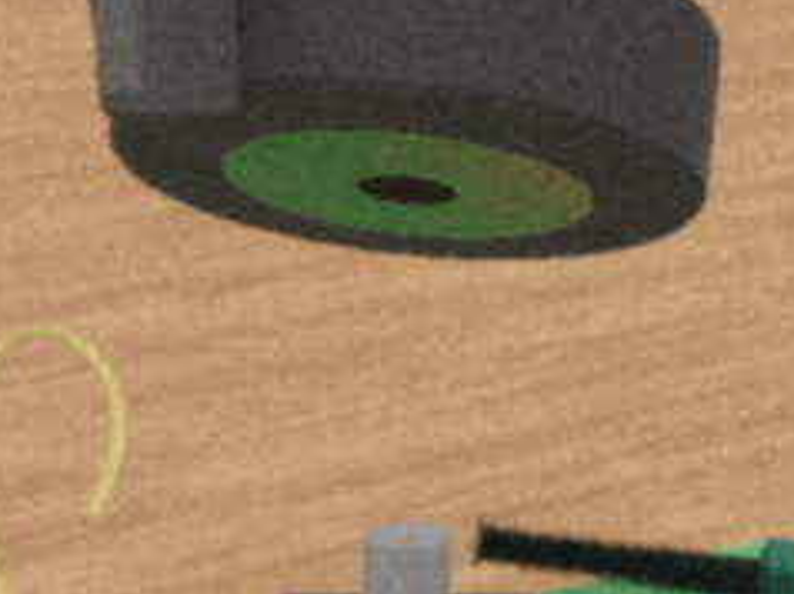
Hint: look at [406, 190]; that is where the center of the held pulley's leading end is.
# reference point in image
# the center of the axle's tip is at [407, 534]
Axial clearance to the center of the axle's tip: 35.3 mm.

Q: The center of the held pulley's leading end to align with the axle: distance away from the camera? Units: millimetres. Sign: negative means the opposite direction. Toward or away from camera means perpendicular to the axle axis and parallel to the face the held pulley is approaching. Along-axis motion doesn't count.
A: +0.2

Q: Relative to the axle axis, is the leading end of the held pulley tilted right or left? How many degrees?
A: 6° left

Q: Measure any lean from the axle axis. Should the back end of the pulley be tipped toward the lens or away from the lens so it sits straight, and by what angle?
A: Toward the lens, 21°

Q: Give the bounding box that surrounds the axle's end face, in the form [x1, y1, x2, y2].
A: [362, 521, 451, 549]

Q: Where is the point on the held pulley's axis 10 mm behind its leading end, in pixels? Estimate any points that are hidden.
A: [417, 88]

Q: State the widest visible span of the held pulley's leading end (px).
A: 601

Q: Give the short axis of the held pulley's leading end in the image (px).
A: 165

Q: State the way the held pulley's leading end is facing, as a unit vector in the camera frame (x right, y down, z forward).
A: [-0.10, 1.00, 0.00]

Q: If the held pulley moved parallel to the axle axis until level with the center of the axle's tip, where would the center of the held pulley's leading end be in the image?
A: [406, 535]
